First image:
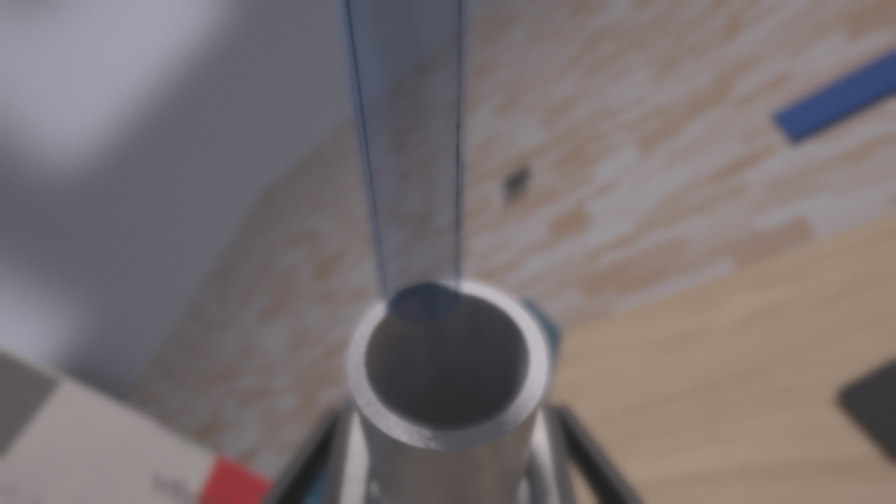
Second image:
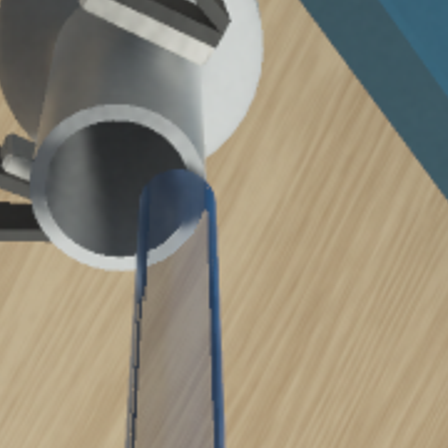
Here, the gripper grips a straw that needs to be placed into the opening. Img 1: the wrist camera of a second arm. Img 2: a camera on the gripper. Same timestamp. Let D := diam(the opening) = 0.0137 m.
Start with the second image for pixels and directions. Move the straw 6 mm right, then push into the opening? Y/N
No. That move goes the wrong way. Move the straw 6 mm left. Then slide it straight in.
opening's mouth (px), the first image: (447, 352)
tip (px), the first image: (421, 290)
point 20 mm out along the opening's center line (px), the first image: (444, 142)
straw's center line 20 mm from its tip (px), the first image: (408, 69)
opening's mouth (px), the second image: (117, 191)
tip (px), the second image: (177, 206)
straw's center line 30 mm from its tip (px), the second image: (175, 388)
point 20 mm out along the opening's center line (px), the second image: (109, 300)
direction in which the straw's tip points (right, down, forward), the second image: [0.02, -0.66, 0.75]
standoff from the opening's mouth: 2 mm
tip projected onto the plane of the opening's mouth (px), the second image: (177, 196)
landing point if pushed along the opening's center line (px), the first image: (422, 304)

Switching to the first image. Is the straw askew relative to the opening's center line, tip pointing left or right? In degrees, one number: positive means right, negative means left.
0

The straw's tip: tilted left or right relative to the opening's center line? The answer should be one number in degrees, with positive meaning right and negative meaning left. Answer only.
0
